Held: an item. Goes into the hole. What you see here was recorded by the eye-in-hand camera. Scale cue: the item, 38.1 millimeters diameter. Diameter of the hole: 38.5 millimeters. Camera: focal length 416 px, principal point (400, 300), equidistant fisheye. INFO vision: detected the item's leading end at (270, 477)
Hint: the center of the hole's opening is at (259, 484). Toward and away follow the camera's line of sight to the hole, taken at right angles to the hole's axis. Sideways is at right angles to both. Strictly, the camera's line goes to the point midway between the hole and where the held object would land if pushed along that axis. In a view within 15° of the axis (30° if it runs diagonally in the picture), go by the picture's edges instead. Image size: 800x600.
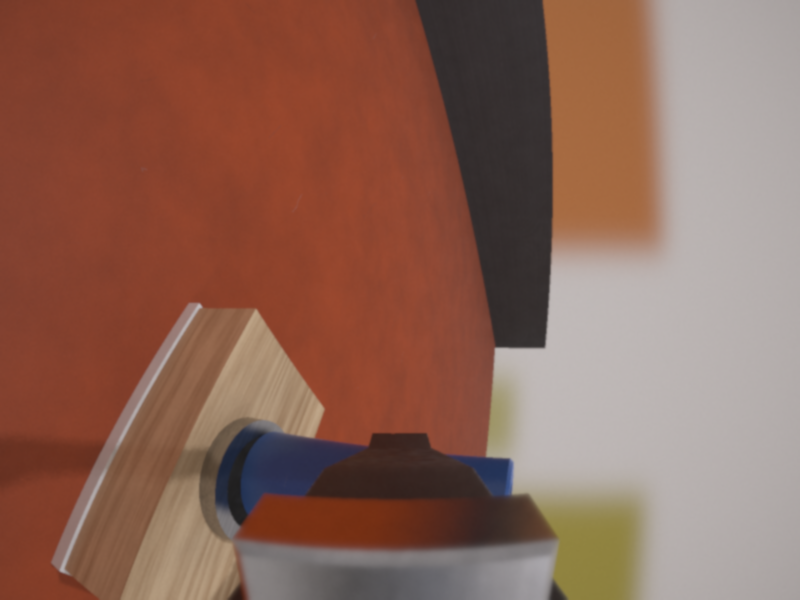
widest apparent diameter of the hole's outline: 95 px
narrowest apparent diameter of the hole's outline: 56 px
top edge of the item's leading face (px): (280, 432)
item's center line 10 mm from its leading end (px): (291, 482)
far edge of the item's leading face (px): (294, 483)
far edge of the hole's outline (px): (284, 489)
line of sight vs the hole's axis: 55 deg
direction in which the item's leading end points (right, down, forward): [-0.95, 0.00, 0.31]
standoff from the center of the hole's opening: 1.9 mm
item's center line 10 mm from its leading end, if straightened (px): (291, 482)
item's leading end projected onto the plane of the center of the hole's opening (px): (266, 476)
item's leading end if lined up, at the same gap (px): (262, 485)

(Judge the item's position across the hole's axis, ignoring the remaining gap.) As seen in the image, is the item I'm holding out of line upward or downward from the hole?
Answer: upward

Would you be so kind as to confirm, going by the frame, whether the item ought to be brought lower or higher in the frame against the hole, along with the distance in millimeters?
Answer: Lower, 3.7 mm

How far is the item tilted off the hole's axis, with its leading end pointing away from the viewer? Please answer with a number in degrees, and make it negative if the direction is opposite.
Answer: 0

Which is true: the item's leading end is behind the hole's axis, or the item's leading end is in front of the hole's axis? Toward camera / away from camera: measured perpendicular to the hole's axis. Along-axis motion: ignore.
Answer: behind

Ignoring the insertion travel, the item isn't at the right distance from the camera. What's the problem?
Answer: It's too far from the camera.
